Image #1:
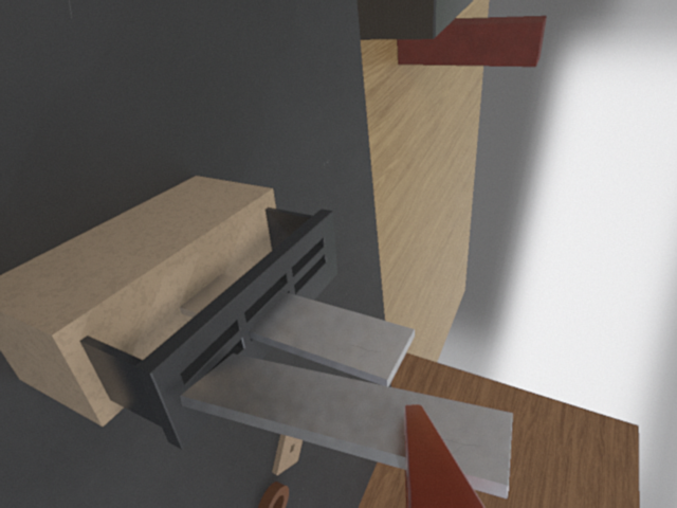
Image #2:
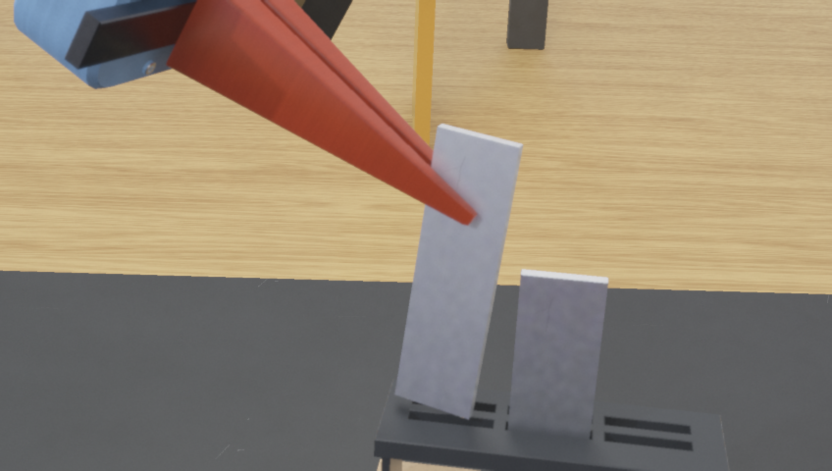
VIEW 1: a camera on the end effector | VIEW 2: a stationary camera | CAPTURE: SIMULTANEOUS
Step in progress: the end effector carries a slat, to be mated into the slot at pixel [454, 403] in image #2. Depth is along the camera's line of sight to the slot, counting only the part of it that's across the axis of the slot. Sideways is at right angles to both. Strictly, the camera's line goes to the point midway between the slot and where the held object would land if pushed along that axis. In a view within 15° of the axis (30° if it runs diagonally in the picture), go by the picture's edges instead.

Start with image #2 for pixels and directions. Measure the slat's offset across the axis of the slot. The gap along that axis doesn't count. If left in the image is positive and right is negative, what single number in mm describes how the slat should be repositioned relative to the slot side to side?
-7.1 mm

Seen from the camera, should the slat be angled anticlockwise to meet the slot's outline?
Yes

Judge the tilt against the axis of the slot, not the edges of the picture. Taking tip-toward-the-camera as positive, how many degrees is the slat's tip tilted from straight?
4 degrees

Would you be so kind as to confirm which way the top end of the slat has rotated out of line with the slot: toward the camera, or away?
Away

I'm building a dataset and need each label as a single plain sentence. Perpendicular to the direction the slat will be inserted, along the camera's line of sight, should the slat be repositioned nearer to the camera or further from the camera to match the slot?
It should be repositioned further from the camera.

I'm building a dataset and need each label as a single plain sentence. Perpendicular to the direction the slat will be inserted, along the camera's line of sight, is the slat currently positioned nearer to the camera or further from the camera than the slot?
It is positioned nearer to the camera.

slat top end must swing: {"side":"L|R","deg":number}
{"side":"L","deg":6}

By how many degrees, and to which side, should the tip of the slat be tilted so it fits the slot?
6° to the right
